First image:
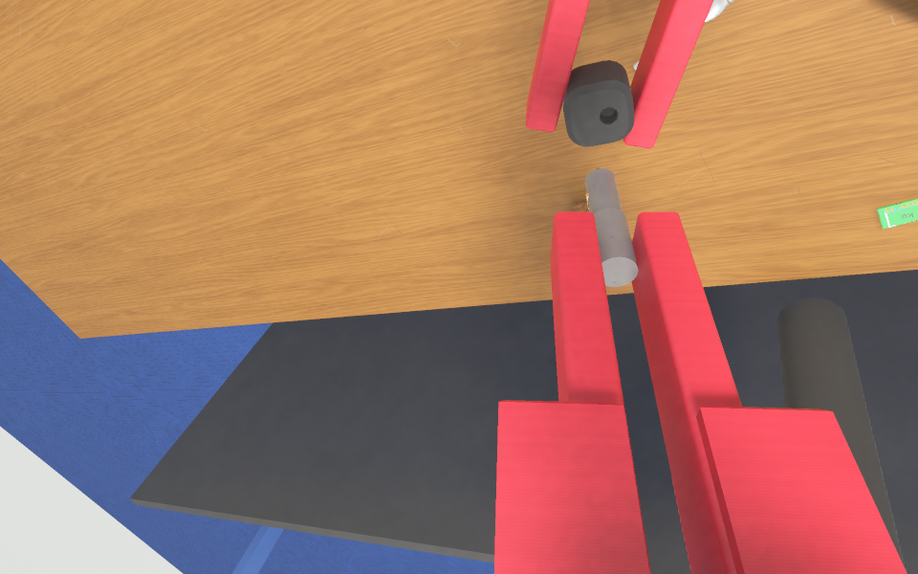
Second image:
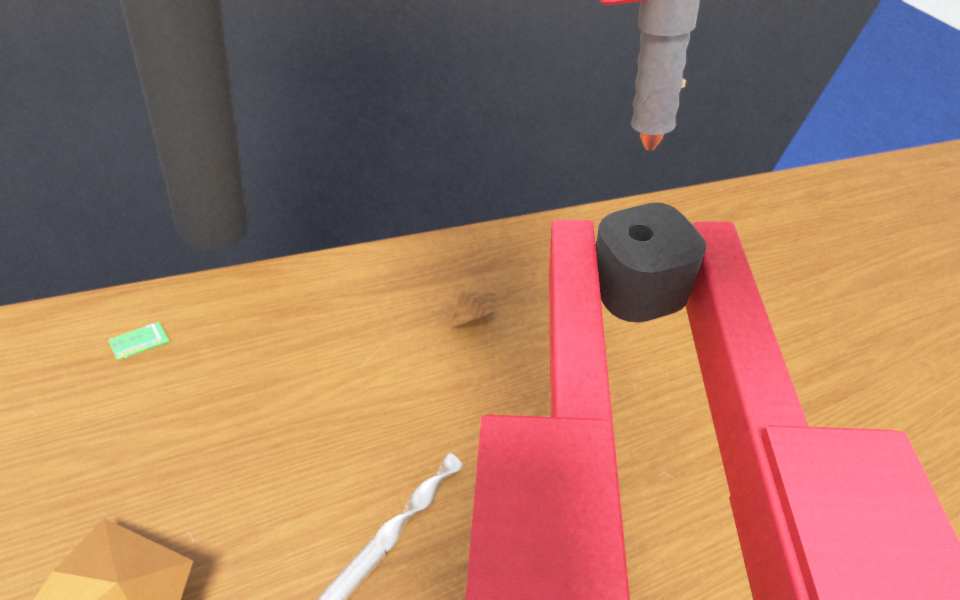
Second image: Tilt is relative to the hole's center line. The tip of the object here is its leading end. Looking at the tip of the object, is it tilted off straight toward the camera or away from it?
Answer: Toward
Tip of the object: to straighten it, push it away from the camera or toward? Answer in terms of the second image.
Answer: Away
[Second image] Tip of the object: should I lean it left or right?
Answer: Left.
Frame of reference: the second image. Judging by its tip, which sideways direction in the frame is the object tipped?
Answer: Right
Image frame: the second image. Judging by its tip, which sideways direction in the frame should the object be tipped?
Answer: Left
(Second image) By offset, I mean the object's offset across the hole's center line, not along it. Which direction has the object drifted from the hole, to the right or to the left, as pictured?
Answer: It has drifted to the left.
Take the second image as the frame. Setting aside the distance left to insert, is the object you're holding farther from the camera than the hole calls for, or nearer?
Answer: Farther
